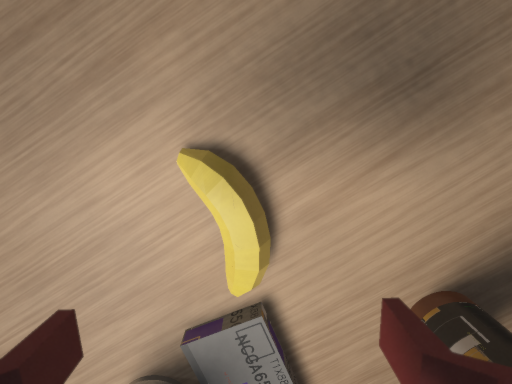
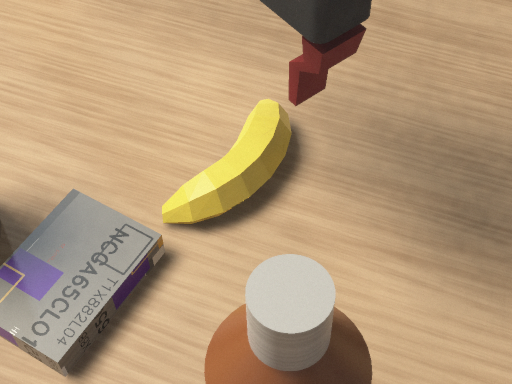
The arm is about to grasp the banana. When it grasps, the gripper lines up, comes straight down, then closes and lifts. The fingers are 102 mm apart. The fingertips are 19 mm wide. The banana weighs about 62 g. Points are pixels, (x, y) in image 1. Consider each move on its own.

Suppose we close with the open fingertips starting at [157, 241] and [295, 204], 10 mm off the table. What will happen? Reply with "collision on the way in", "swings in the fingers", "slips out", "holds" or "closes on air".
holds

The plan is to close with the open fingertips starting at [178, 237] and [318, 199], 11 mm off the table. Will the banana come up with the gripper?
Yes.

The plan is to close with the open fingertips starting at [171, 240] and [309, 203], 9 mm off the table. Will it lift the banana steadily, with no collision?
Yes.
